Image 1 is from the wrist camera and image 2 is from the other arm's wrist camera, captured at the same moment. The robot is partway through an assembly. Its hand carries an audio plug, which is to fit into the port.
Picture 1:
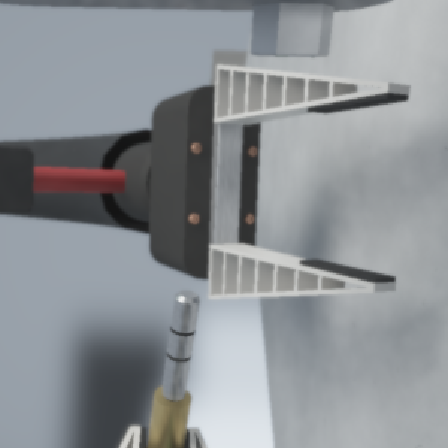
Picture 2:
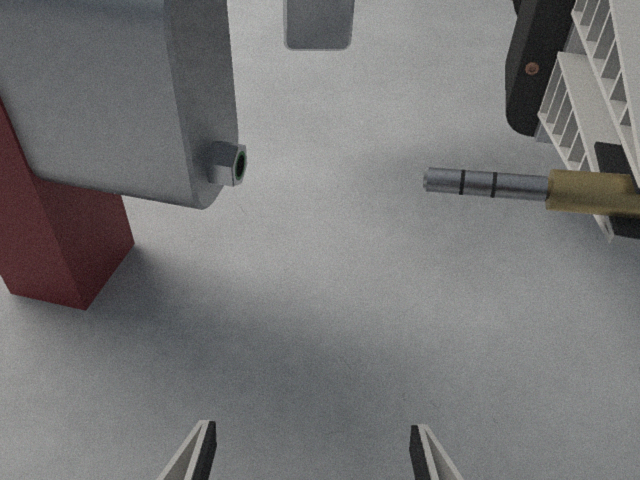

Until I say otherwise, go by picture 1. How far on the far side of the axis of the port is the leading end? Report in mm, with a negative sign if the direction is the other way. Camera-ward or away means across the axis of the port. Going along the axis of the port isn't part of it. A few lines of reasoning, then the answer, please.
Picture 1: leading end at (188, 294), port at (289, 56)
Picture 2: leading end at (423, 179), port at (240, 165)
Let g be the gap along the axis, d the offset away from picture 1's camera, and s the offset to the right in picture 1
s ≈ -18.3 mm
In picture 1 it looks 55.8 mm out along the axis: 1.0 g = 55.8
In picture 2 it looks -4.4 mm across the axis (down is positive): 0.7 d + 0.71 s = -4.4
Solving: g = 55.8 mm, d = 12.3 mm
Final answer: 12.3
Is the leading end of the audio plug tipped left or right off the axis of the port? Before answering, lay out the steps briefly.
Leading end at (188, 294)
30 mm back along its center line: (173, 396)
If it were straight, that would be at (184, 397)
The difference has a component of 11.3 px left
At about 3.77 px/mm, that's 11.3 / 3.77 = 3.0 mm
Its back end leans asin(3.0 / 30) = 6° that way, so its leading end points right
Final answer: right
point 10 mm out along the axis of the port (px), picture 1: (284, 111)
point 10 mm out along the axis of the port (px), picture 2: (271, 170)
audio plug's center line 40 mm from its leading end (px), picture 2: (594, 193)
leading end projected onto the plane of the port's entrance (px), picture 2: (217, 145)
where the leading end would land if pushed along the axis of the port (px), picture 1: (196, 54)
